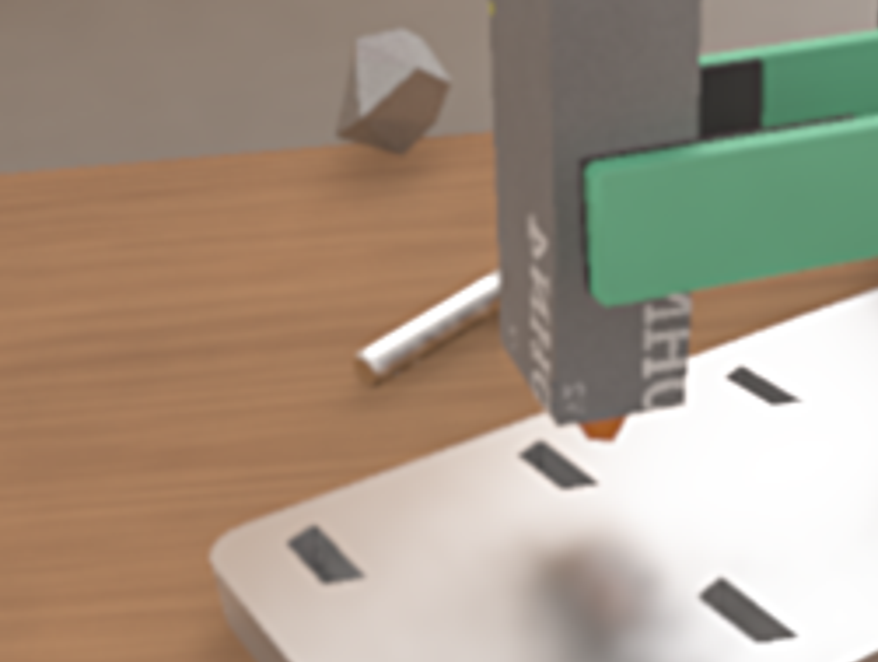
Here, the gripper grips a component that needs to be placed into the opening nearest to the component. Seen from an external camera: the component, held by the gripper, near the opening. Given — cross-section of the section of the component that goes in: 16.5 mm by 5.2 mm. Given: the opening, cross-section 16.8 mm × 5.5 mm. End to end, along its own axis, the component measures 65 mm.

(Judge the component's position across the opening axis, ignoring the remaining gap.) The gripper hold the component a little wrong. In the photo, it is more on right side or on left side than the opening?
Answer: Right side
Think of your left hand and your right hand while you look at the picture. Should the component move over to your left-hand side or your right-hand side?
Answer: It should move over to the left-hand side.
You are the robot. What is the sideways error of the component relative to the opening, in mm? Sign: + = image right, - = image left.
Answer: +5.5 mm
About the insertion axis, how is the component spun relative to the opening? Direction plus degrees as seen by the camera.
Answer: CW 13.7°
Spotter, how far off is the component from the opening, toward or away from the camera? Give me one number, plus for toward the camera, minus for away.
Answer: +8.6 mm
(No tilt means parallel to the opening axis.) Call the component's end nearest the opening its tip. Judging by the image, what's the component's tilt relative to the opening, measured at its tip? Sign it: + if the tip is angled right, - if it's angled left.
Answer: -4.6°
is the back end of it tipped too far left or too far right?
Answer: right
